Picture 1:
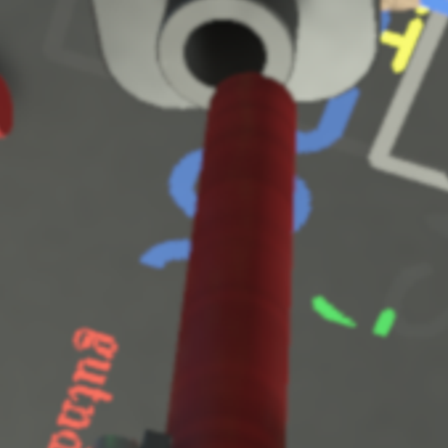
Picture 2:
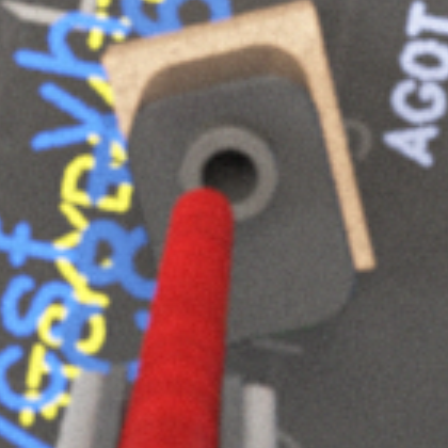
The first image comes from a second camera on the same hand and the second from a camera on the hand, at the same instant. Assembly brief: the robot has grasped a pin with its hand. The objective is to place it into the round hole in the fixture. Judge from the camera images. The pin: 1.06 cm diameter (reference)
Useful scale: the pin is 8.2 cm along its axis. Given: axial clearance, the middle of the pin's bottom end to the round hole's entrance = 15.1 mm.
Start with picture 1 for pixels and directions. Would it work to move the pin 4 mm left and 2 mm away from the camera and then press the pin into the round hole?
Yes. It's already straight, so go ahead.
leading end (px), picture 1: (252, 111)
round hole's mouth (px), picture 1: (225, 55)
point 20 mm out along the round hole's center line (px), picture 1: (208, 147)
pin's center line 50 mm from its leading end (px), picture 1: (226, 429)
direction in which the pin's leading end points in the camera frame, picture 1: [0.03, -0.41, 0.91]
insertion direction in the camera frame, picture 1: [0.06, -0.42, 0.91]
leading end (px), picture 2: (203, 218)
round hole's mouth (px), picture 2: (229, 176)
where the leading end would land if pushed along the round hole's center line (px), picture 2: (205, 189)
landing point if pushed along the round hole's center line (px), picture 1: (262, 44)
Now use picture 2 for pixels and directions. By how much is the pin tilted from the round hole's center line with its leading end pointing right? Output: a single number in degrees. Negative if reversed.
2
